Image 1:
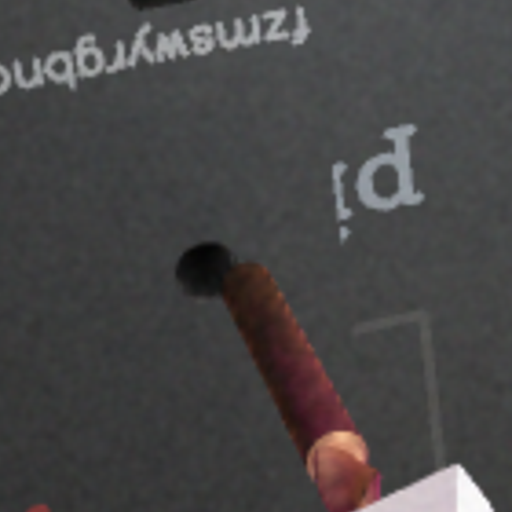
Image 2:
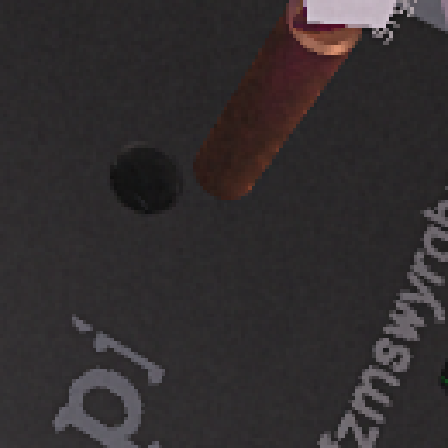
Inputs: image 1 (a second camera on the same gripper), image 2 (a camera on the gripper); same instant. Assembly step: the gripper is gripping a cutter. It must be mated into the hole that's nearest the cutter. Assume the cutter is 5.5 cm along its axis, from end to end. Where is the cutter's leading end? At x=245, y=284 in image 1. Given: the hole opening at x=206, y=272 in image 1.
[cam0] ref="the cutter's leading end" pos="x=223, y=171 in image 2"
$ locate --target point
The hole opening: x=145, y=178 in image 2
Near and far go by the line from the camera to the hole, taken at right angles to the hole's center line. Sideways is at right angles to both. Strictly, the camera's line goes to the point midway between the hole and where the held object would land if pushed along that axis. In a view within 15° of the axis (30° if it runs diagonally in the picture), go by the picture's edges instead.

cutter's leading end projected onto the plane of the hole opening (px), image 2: x=189, y=221
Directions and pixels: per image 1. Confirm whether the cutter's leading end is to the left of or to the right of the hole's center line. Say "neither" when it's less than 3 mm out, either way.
neither
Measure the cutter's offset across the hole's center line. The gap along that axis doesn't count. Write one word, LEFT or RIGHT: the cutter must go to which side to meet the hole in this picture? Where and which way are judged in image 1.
LEFT
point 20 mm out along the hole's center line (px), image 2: x=206, y=69
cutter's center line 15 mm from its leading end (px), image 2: x=281, y=84
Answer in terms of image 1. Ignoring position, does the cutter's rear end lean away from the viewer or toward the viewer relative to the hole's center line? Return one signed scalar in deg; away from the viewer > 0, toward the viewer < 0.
0
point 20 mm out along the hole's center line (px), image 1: x=268, y=400
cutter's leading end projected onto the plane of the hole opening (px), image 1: x=214, y=224
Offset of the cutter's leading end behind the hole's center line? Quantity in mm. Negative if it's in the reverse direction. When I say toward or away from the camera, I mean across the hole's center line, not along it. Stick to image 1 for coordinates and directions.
-3.1
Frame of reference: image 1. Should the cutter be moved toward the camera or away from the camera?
away from the camera
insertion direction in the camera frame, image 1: [-0.28, -0.29, 0.91]
